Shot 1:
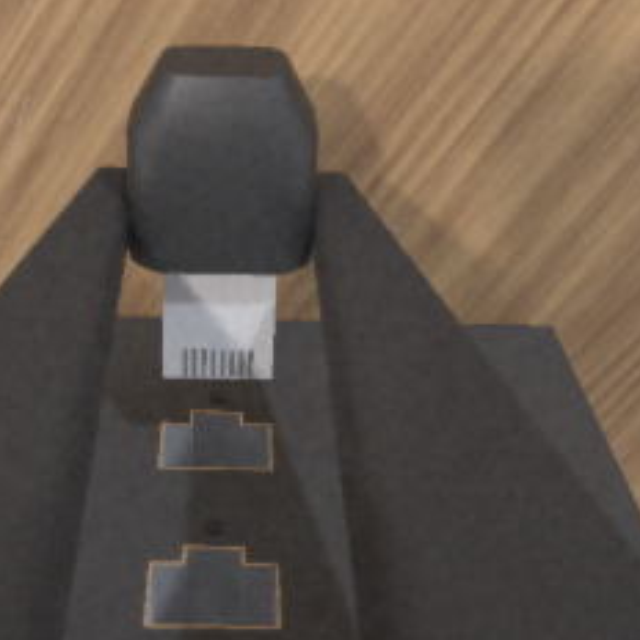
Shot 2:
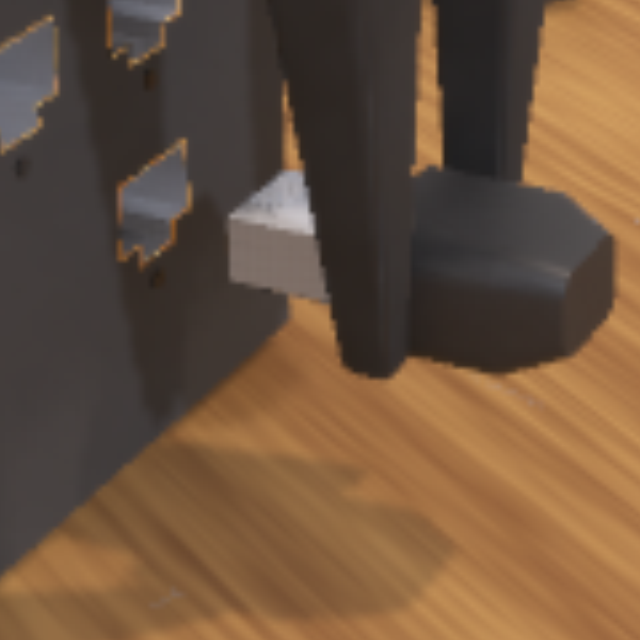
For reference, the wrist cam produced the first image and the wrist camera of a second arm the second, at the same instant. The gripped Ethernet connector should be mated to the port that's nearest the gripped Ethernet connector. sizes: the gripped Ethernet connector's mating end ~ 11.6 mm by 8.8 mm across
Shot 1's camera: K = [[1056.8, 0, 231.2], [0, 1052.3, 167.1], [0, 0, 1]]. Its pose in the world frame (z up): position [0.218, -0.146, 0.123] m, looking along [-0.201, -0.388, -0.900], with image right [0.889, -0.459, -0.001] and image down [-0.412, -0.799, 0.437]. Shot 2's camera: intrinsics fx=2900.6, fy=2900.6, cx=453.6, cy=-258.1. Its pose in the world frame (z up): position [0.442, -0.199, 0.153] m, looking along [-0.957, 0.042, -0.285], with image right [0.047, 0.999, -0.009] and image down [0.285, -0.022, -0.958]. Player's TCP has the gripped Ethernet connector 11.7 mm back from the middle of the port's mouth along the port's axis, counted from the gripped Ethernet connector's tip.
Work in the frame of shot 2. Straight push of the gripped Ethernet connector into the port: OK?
Yes. It's lined up and straight, so slide it straight in.
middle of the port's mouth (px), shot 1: (216, 445)
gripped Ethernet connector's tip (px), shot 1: (217, 361)
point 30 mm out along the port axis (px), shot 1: (220, 217)
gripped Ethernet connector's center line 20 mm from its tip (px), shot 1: (221, 201)
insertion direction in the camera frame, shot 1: [-0.02, 0.90, 0.44]
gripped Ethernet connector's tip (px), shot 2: (256, 223)
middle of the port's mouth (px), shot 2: (153, 198)
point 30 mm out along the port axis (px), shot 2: (425, 257)
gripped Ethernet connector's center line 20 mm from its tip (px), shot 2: (441, 263)
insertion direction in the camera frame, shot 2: [-0.90, -0.12, 0.42]
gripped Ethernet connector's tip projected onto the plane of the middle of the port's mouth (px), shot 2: (153, 201)
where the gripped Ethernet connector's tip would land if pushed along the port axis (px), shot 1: (216, 444)
